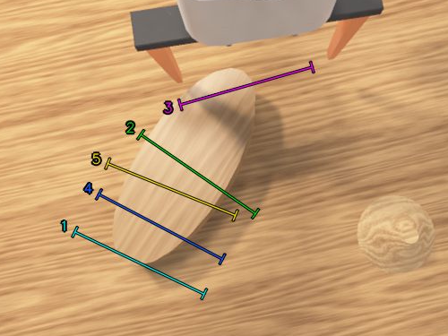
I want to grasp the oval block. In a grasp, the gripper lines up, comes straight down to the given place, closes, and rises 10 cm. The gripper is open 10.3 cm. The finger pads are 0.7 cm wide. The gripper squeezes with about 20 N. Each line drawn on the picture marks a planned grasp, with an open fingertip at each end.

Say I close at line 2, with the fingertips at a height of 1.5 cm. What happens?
It's held firmly, and lifts cleanly.
